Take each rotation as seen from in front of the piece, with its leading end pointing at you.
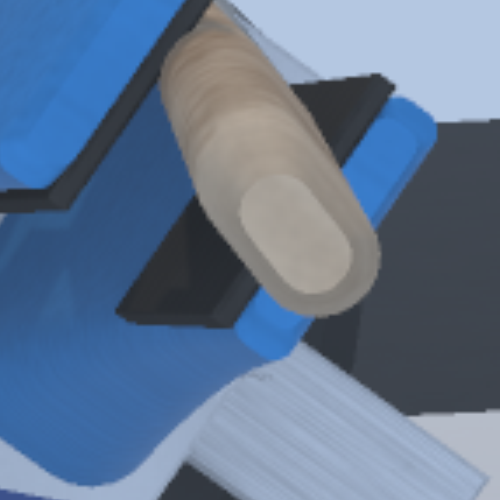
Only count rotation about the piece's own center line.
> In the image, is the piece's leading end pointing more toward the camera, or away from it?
toward
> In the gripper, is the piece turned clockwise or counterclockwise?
clockwise
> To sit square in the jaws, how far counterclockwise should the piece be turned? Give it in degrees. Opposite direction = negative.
15
